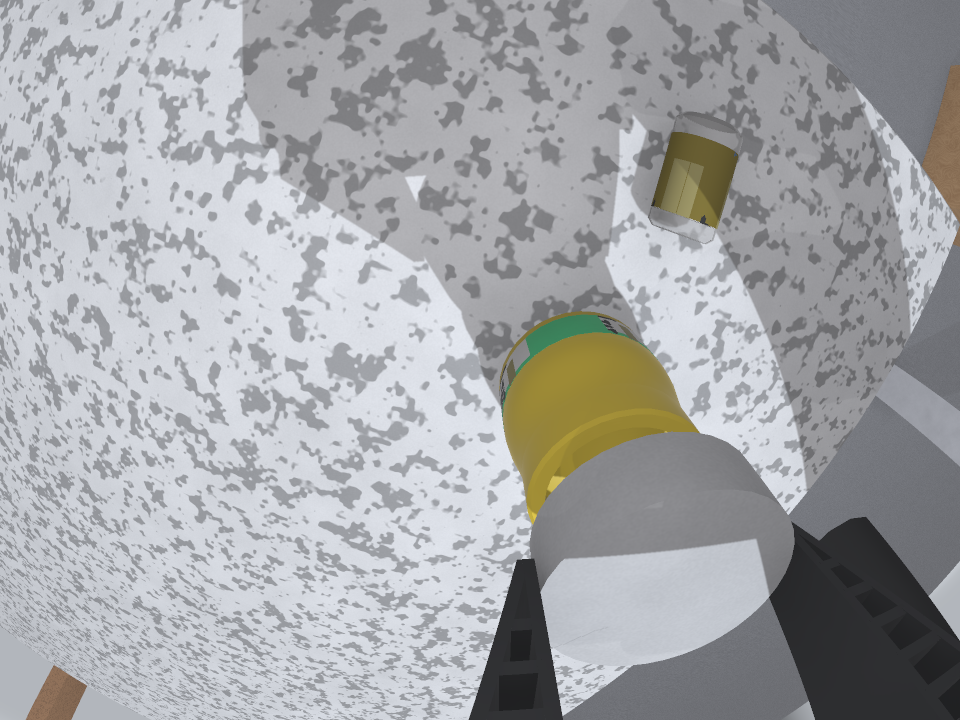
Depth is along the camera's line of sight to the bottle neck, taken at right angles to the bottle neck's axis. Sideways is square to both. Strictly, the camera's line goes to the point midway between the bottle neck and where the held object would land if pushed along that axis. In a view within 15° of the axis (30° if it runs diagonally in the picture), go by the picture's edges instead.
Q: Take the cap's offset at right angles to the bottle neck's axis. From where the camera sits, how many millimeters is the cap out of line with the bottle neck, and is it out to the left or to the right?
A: 2.3 mm, to the right
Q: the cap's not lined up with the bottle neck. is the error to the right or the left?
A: to the right
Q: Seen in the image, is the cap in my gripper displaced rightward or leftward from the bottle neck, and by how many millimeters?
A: Rightward, 2.3 mm
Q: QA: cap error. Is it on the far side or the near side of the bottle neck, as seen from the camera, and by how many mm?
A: Near side, 4.6 mm
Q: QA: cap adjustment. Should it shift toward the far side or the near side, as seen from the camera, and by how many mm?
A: Far side, 4.6 mm
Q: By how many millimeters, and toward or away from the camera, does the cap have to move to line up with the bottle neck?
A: 4.6 mm away from the camera.
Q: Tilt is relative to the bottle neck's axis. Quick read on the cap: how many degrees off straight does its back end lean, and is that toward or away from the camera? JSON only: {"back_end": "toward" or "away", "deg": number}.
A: {"back_end": "toward", "deg": 3}
